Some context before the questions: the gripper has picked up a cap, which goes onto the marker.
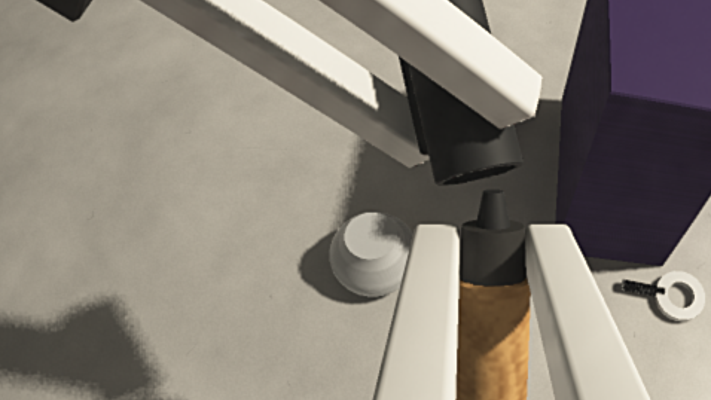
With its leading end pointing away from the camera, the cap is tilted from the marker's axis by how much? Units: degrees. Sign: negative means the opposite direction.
-15
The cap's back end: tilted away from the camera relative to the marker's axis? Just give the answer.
yes
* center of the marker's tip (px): [493, 191]
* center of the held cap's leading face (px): [479, 175]
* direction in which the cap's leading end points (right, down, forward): [0.23, 0.97, -0.03]
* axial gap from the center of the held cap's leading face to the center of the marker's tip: 3.6 mm
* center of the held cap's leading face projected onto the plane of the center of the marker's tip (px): [479, 192]
